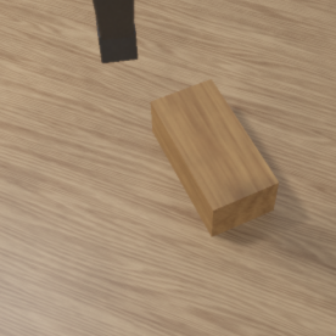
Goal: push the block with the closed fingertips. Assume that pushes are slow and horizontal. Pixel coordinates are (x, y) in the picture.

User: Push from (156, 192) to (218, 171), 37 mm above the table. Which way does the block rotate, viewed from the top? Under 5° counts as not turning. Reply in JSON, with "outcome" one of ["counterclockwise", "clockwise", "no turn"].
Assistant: {"outcome": "counterclockwise"}
